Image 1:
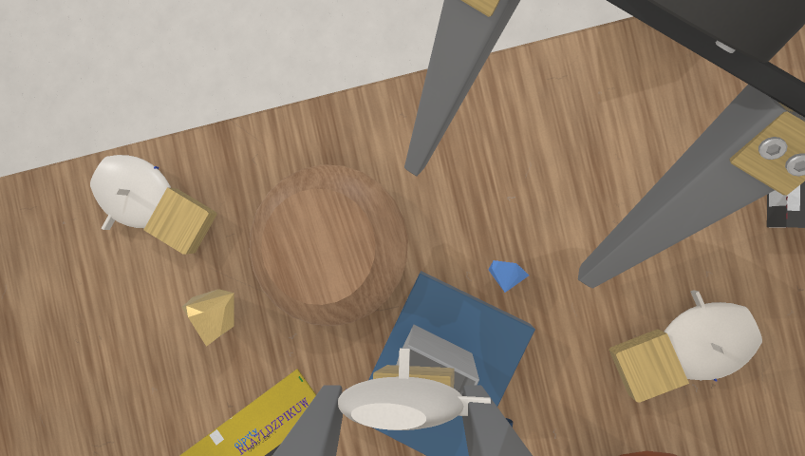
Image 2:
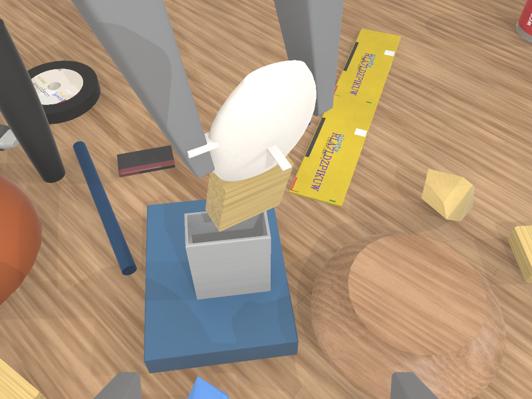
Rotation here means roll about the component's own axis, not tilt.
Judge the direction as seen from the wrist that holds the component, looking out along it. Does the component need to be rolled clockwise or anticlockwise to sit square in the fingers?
Anticlockwise
